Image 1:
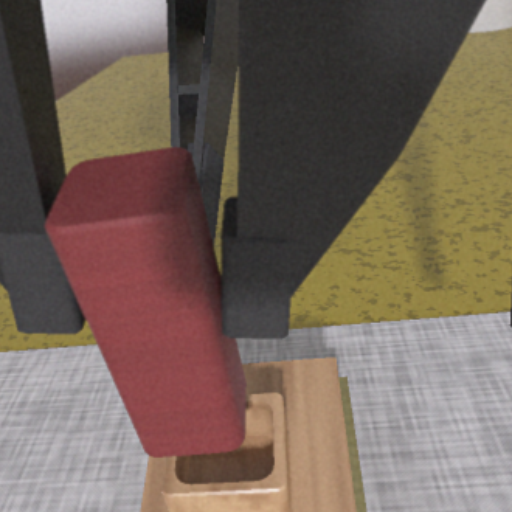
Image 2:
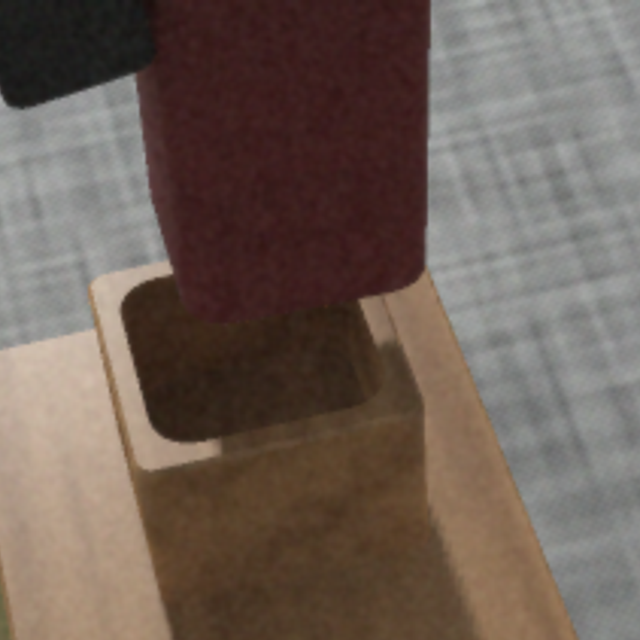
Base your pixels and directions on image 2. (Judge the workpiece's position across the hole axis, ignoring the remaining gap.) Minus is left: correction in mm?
-4 mm
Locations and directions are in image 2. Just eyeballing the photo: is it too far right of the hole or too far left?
It's too far right.
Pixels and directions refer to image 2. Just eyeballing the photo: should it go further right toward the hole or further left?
It should go further left.
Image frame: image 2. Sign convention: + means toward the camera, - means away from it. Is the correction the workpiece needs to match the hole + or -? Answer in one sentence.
The correction is +.
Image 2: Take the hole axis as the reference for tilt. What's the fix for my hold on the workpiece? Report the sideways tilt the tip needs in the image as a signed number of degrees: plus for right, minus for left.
2°
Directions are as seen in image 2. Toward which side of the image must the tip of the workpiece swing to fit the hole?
Right
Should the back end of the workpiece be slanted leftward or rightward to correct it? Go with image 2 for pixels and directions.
It should be slanted leftward.
